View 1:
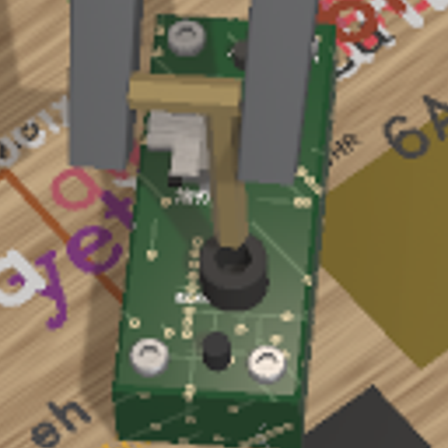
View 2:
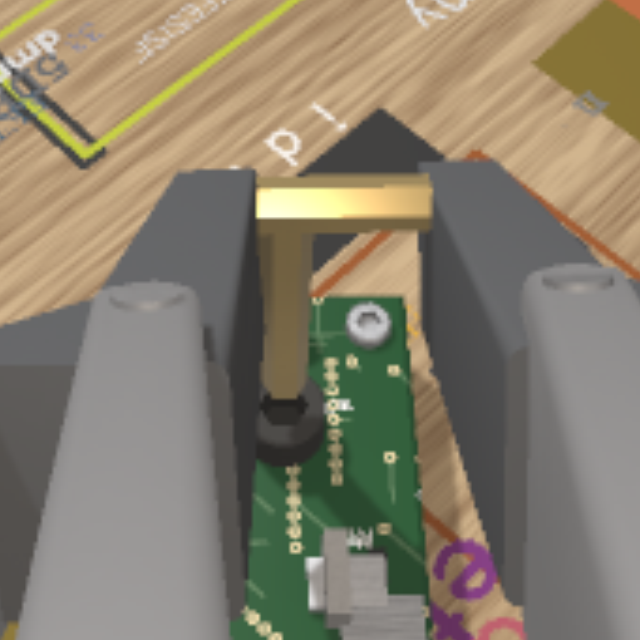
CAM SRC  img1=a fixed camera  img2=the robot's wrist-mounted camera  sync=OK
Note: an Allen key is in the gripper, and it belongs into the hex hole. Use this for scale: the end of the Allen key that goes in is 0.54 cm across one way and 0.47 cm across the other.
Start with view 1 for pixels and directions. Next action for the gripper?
It's lined up and straight, so push it straight in.
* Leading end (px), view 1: (230, 235)
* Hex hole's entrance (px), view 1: (232, 258)
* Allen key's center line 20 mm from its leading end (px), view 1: (226, 165)
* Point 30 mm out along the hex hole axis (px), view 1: (225, 153)
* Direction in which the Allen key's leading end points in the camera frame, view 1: [0.02, 0.46, 0.89]
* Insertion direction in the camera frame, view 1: [0.03, 0.46, 0.89]
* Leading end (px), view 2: (284, 382)
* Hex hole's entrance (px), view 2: (283, 405)
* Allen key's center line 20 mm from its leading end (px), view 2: (285, 301)
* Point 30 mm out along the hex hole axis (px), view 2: (284, 286)
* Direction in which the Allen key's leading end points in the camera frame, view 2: [-0.05, 0.57, 0.82]
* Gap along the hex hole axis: 6.7 mm
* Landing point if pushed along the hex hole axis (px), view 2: (284, 405)
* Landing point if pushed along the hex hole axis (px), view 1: (232, 258)

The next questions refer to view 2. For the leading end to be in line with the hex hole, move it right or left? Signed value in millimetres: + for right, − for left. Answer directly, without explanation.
-0.1
